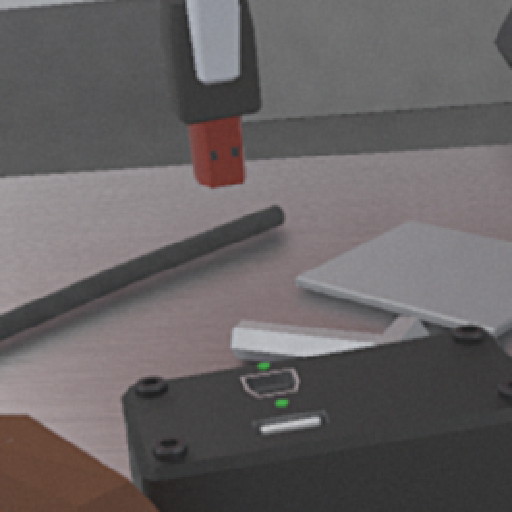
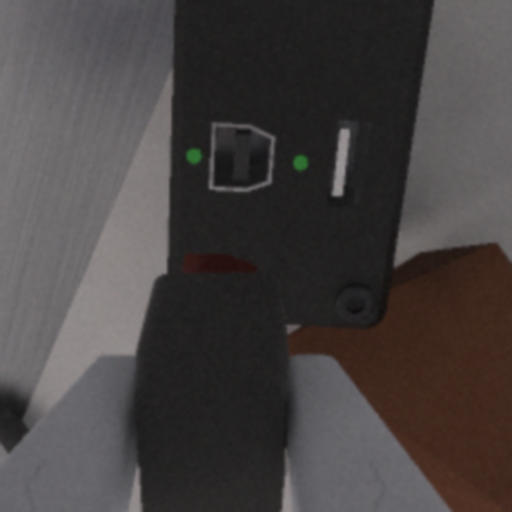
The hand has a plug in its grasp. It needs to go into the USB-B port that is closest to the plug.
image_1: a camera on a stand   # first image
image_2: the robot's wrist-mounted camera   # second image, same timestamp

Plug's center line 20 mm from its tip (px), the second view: [215, 381]
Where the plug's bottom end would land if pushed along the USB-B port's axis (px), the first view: [244, 383]
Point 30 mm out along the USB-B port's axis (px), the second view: [240, 225]
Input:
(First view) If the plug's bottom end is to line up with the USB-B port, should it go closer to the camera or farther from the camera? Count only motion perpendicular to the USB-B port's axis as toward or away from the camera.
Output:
Closer
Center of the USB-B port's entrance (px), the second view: [241, 158]
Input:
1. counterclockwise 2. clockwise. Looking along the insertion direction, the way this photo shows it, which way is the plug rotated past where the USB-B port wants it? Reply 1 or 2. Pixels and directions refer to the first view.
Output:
1
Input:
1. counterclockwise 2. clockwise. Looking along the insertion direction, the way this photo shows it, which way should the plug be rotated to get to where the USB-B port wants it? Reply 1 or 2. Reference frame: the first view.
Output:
2
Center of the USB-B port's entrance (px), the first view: [271, 383]
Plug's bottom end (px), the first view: [222, 180]
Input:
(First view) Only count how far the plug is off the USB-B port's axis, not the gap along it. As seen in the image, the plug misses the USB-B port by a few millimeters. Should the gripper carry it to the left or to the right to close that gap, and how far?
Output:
To the right, 4.8 mm
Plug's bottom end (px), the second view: [221, 289]
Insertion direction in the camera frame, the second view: [0.01, -0.44, 0.90]
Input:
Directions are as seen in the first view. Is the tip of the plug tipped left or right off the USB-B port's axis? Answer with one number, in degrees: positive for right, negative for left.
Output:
0
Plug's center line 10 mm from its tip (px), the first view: [216, 122]
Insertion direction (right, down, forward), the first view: [0.12, 0.93, 0.36]
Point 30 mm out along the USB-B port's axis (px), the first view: [256, 222]
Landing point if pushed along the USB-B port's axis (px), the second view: [228, 189]
